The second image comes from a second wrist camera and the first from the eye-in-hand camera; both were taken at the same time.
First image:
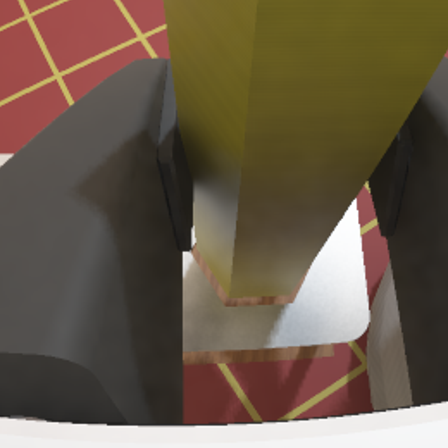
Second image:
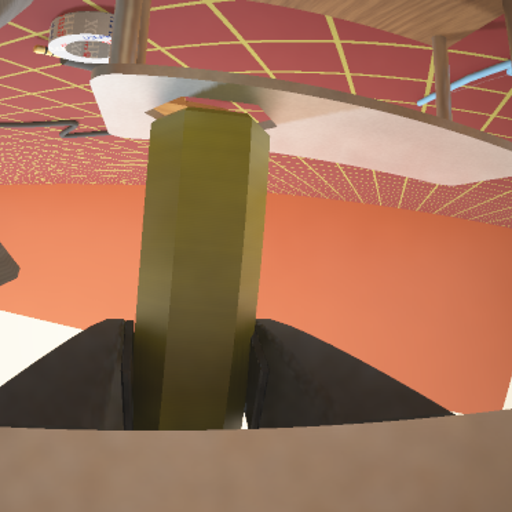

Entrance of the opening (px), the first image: [255, 249]
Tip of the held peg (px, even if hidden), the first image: [256, 248]
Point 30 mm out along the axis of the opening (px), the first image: [265, 207]
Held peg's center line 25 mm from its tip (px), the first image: [264, 214]
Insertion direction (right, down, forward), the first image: [-0.03, 0.49, 0.87]
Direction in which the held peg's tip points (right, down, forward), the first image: [-0.03, 0.49, 0.87]
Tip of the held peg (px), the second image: [211, 123]
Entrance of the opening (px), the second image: [211, 118]
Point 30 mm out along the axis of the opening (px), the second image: [202, 255]
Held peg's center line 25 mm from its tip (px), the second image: [203, 237]
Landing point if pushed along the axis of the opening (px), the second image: [212, 118]
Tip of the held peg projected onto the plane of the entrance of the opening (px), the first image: [255, 249]
